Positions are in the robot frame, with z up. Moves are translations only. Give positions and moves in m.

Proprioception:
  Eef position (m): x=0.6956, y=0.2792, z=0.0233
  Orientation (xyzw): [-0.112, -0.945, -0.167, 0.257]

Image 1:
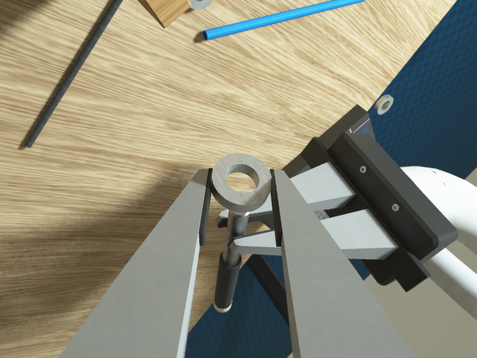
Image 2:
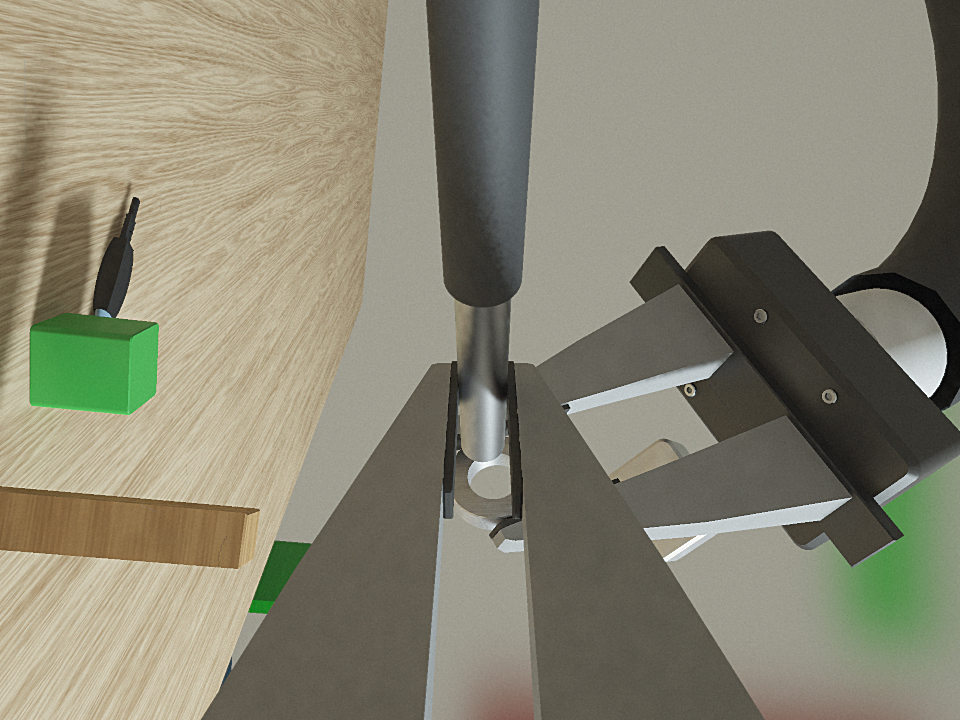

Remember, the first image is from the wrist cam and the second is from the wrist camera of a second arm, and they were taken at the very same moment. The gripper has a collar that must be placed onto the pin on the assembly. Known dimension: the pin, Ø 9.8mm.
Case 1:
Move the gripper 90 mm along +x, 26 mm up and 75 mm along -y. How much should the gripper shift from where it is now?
x=0.0900, y=-0.0750, z=0.0260
